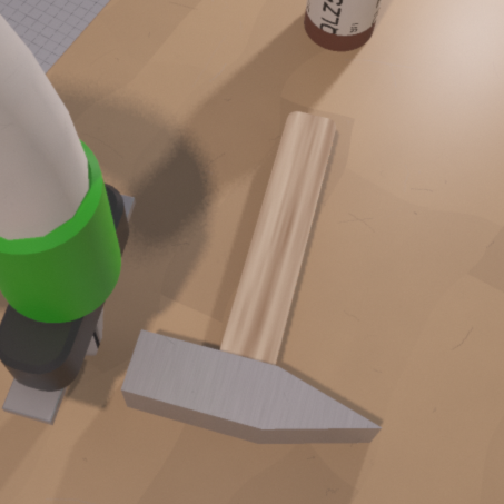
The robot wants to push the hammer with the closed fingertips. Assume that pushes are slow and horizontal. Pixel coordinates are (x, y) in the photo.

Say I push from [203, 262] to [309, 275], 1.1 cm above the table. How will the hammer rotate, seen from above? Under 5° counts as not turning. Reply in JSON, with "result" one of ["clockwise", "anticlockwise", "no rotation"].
{"result": "clockwise"}
